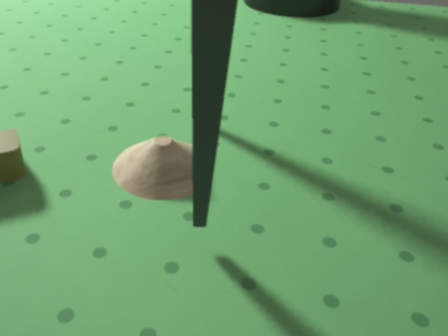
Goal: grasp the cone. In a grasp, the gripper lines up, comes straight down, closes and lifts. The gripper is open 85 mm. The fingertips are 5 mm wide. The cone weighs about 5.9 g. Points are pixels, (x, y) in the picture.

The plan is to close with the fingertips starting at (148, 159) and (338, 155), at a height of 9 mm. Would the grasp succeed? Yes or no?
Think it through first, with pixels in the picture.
Way in: a finger hits the cone at (147, 150).
Answer: No
